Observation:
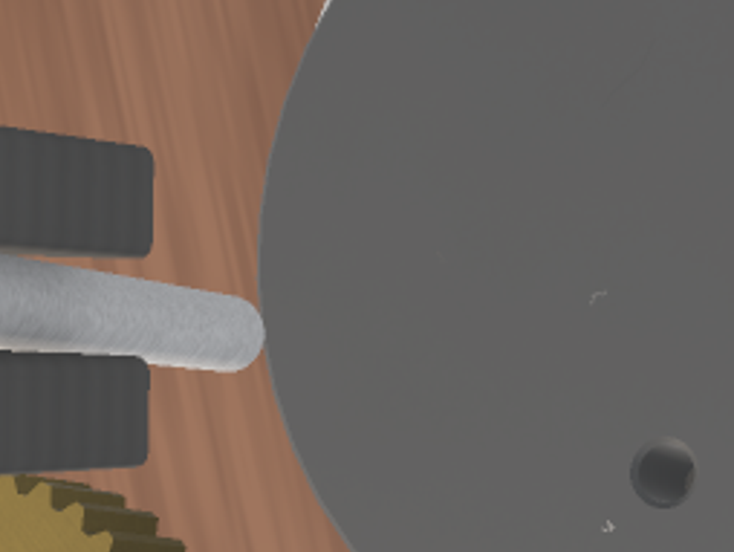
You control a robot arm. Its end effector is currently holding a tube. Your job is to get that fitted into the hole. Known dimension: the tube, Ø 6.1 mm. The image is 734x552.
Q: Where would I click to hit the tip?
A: [228, 333]
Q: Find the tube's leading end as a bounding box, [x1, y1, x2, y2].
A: [193, 295, 263, 371]
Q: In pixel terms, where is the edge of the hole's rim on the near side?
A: [691, 480]
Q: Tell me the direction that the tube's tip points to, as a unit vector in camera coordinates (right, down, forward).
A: [0.21, -0.04, 0.98]
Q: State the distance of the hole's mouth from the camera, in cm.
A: 25.4 cm
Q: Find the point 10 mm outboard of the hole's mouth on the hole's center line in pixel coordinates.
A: [635, 464]
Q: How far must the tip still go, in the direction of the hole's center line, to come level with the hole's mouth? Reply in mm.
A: 73.4 mm
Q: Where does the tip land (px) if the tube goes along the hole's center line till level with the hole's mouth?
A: [544, 428]
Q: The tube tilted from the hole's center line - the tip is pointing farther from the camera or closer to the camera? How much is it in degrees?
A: 7° farther
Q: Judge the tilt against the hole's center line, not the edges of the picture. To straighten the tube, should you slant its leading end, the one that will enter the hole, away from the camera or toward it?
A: toward
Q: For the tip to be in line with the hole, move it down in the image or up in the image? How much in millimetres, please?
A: 1.0 mm down
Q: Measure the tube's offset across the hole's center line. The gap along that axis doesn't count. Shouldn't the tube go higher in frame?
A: No
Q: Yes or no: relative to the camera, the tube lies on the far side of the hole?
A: Yes
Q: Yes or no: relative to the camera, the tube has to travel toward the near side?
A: Yes
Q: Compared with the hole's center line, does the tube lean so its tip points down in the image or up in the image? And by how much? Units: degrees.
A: 3° up
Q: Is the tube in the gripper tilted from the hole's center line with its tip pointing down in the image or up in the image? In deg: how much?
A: 3° up
